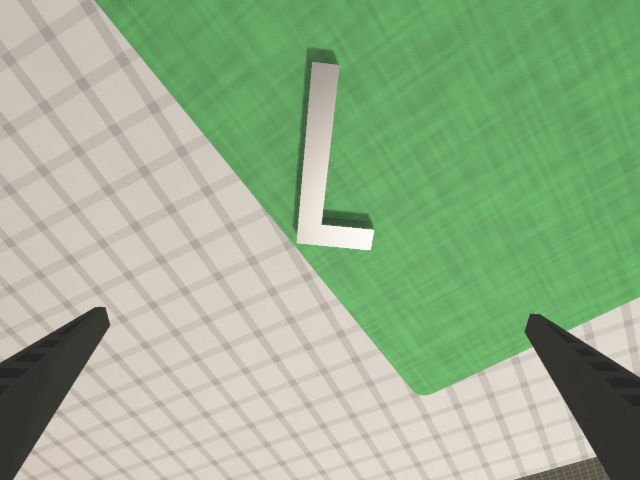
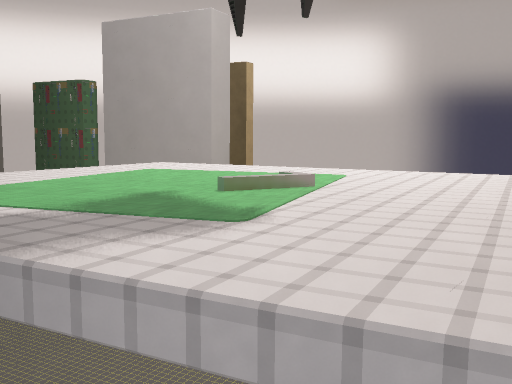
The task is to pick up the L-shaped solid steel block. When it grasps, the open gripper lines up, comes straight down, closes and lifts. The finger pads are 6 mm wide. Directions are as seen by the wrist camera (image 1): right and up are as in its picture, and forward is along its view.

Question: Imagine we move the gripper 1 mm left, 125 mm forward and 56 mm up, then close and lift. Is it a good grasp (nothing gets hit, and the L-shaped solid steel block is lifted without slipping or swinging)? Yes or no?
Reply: No

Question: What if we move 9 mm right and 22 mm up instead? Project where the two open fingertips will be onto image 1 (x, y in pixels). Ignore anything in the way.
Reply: (144, 226) and (563, 233)

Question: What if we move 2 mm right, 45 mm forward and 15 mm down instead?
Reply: (179, 333) and (466, 338)
